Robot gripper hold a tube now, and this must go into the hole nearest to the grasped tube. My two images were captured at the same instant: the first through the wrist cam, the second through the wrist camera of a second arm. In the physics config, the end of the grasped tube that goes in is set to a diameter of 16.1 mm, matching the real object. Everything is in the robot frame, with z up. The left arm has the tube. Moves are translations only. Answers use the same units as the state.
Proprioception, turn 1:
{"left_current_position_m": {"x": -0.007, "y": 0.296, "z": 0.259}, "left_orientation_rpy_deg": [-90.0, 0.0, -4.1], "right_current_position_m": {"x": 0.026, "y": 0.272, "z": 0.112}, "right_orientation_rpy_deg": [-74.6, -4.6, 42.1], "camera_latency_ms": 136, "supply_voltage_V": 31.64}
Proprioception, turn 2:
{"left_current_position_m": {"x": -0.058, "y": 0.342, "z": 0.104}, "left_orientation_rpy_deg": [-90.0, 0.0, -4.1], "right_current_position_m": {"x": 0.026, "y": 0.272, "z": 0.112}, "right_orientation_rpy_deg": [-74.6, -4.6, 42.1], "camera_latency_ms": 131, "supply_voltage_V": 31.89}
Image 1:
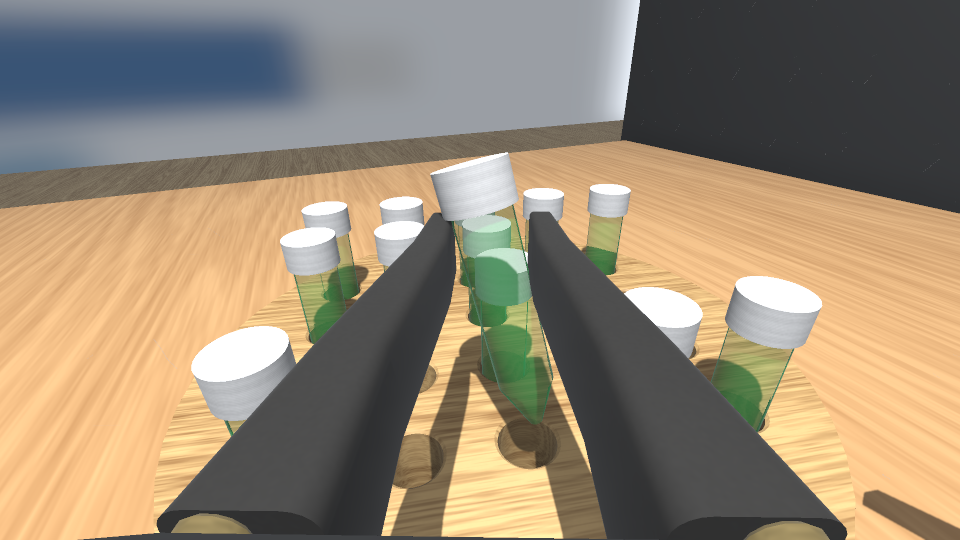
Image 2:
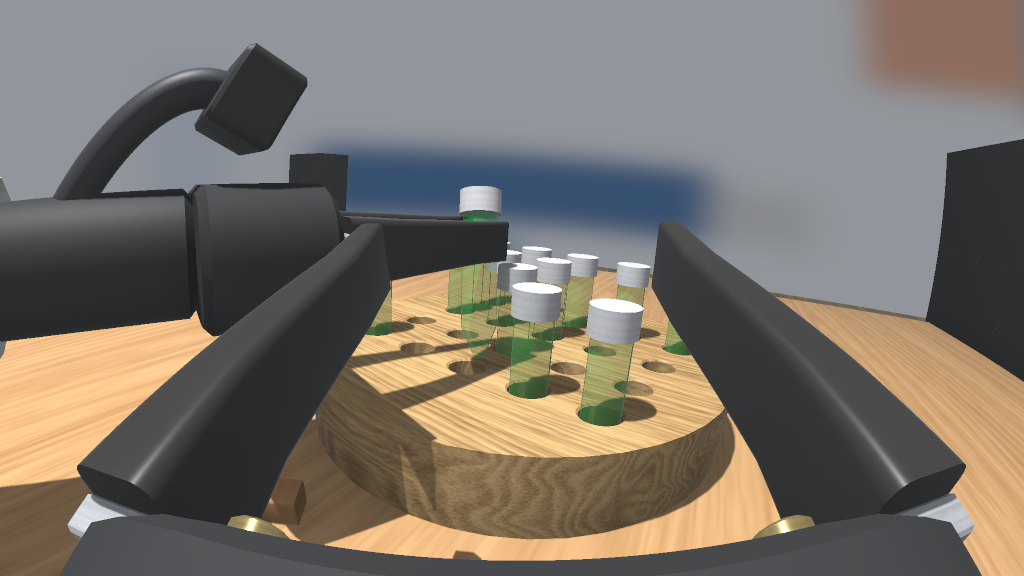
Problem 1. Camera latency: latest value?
131 ms
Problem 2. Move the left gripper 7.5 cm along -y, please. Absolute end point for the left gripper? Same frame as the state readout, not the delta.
{"x": -0.058, "y": 0.267, "z": 0.104}
